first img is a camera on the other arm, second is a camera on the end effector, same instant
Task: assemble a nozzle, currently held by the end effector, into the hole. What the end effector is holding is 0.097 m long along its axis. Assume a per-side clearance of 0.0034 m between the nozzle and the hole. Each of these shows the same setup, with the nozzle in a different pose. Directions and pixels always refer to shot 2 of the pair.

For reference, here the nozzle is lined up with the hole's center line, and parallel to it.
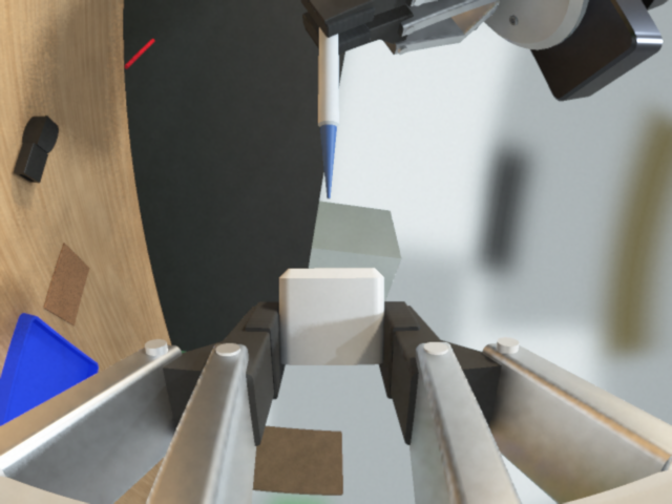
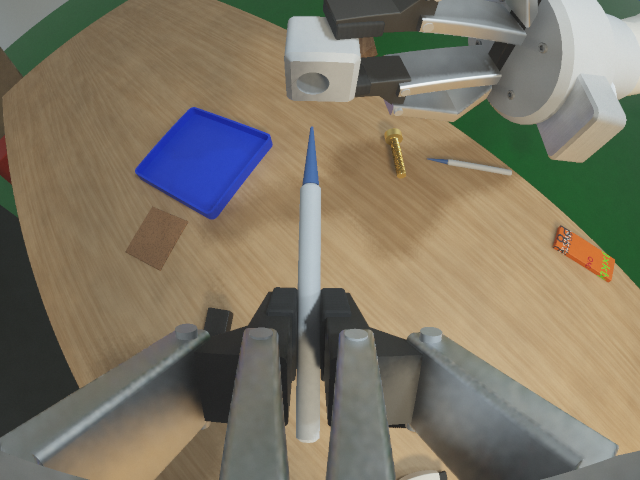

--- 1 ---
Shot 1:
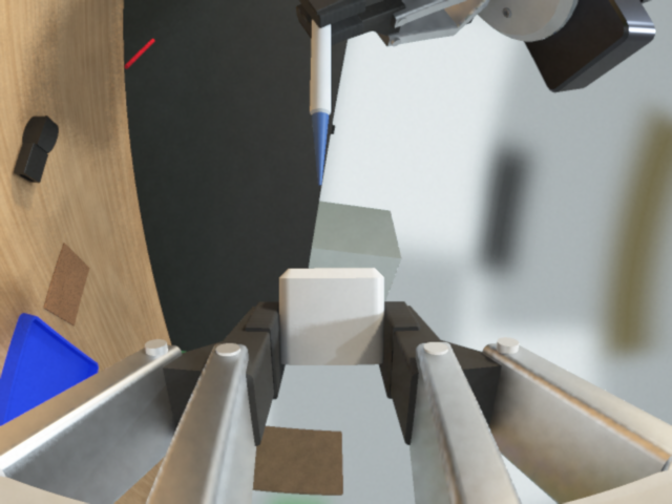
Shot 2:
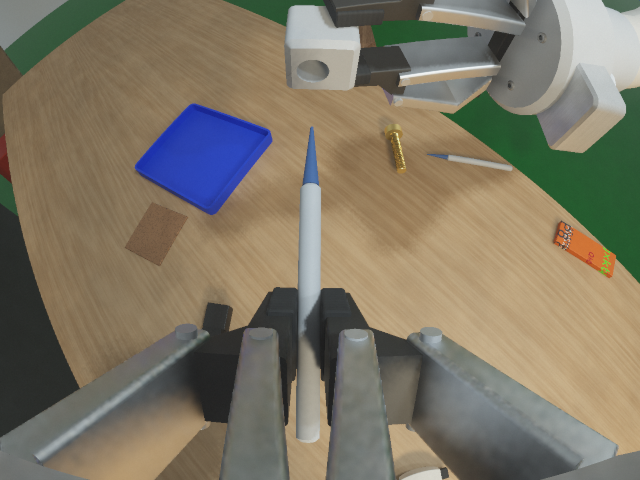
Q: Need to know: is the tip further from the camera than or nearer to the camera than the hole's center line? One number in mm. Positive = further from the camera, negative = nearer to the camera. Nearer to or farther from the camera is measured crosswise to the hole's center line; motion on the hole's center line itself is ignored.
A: 2.6
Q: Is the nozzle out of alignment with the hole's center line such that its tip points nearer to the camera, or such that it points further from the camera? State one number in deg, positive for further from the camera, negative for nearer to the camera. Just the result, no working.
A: 0
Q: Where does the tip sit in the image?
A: (311, 127)
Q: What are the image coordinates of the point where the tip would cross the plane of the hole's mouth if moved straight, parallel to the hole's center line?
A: (313, 76)

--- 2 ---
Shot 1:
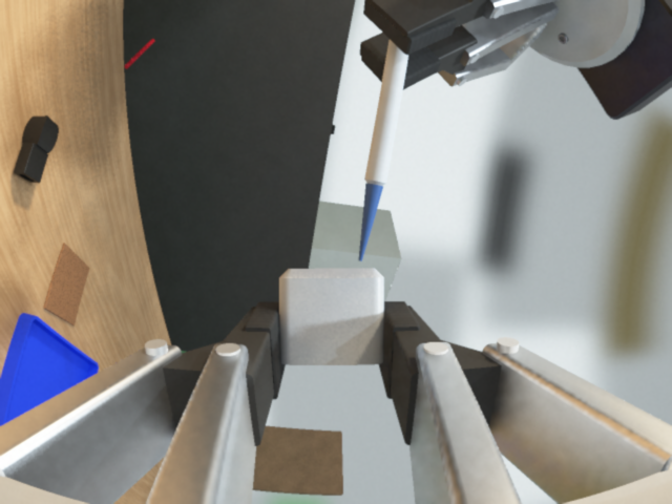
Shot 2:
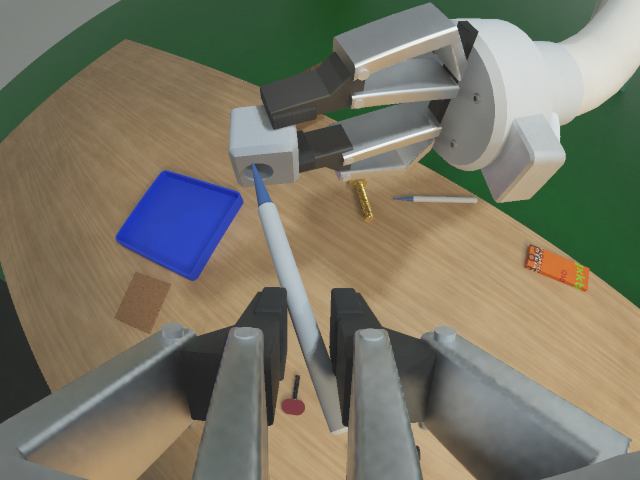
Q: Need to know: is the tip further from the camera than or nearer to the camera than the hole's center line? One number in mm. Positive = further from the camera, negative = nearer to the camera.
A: -9.0
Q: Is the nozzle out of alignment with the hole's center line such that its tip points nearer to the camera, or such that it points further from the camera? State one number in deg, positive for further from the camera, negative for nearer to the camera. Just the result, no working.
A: 12
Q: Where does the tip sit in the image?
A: (252, 163)
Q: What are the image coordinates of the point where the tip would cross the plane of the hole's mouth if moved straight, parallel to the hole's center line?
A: (252, 159)

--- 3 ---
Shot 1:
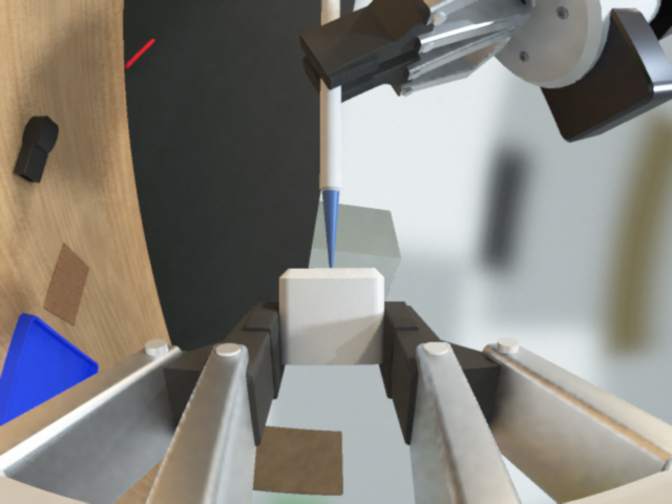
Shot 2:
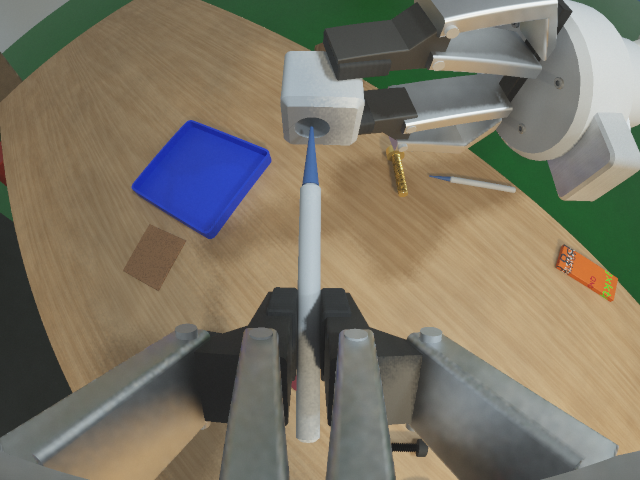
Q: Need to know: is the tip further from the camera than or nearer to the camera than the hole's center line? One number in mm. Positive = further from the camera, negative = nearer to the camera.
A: -0.7
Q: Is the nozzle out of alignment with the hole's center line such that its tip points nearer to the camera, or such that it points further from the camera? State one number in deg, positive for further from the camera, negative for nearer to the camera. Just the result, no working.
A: 0
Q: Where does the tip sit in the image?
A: (311, 127)
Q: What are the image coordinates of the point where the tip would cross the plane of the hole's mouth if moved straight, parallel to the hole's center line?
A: (311, 127)

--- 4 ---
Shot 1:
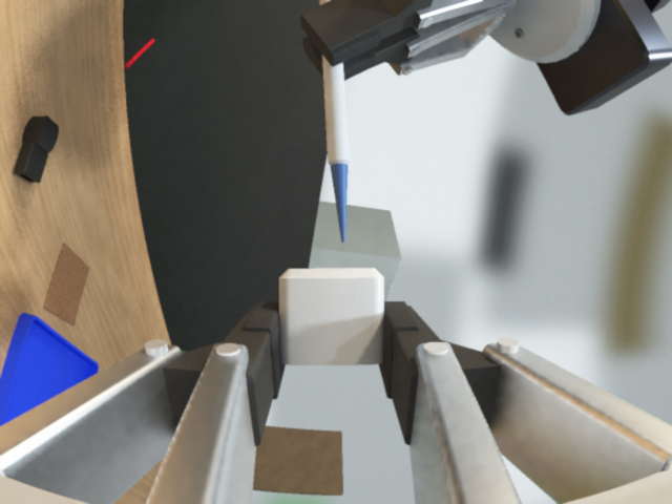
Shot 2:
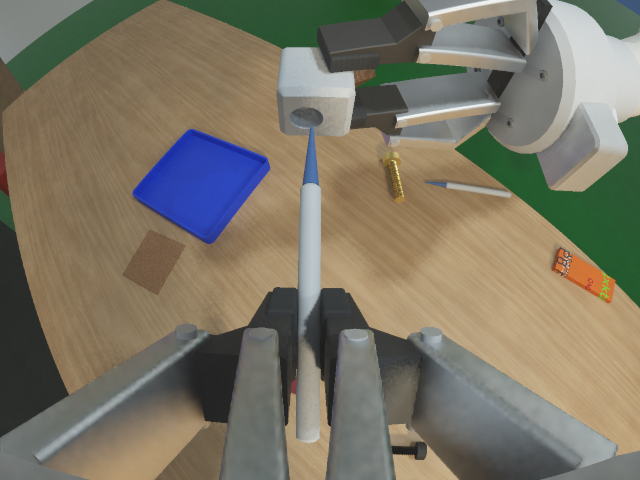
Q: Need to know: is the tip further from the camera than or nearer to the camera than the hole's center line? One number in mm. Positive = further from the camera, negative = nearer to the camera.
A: -4.2
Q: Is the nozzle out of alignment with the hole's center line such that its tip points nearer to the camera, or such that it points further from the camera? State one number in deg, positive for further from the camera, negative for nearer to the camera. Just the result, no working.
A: -3
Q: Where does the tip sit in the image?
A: (311, 127)
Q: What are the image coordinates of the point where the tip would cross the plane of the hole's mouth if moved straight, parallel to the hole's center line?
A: (312, 111)
